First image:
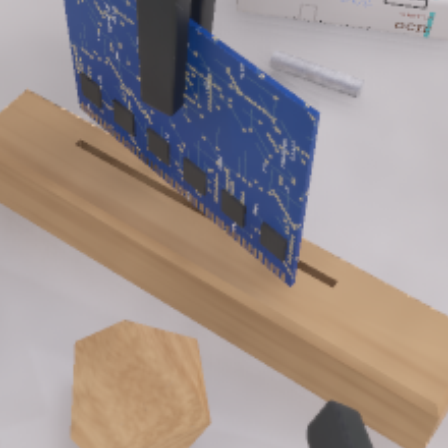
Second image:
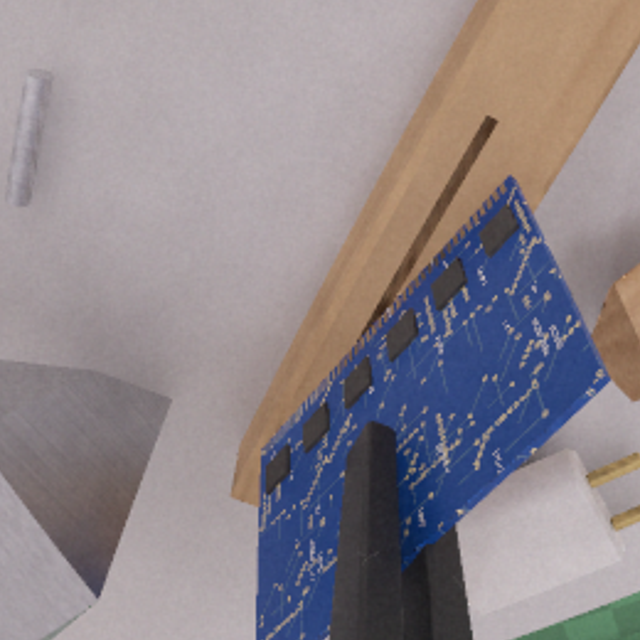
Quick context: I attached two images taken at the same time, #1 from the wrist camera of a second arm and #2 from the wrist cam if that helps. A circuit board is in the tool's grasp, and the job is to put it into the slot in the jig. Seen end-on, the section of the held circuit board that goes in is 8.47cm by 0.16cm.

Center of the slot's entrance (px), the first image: [198, 208]
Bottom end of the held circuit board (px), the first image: [179, 189]
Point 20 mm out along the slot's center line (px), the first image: [201, 159]
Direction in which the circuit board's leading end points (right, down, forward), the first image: [0.06, 0.57, 0.82]
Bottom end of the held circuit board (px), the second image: [377, 324]
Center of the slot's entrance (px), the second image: [391, 292]
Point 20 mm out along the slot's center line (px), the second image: [392, 343]
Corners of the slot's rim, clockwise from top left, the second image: [484, 119], [496, 125], [316, 436], [305, 432]
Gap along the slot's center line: 3 mm
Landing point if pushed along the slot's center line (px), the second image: [377, 316]
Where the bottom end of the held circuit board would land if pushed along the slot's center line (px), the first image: [179, 197]

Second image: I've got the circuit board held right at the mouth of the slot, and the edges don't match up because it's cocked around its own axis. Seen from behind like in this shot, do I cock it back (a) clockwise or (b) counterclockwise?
b

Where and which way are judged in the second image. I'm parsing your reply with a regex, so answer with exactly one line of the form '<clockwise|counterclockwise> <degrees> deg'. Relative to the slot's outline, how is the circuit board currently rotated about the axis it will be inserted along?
clockwise 12.0 deg

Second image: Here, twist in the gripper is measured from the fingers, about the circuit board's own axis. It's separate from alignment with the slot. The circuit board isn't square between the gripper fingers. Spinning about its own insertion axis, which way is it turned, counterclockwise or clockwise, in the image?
clockwise

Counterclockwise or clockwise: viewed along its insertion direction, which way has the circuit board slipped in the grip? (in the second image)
It has slipped clockwise in the grip.

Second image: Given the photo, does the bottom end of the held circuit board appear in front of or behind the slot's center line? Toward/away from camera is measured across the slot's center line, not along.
Behind

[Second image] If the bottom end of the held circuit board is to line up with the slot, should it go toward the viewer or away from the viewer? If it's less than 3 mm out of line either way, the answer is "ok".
Toward

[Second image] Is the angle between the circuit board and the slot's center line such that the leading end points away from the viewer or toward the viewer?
Toward

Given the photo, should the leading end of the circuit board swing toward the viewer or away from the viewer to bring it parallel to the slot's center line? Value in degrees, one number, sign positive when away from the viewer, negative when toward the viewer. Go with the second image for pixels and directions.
1.9

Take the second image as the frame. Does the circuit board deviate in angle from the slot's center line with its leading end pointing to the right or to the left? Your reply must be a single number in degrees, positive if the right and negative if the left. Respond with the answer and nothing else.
-4.2

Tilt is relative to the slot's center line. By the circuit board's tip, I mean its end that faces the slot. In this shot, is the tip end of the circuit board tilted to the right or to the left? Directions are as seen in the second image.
It's tilted to the left.

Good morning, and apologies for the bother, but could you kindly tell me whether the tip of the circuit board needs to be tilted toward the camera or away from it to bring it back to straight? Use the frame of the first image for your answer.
Toward
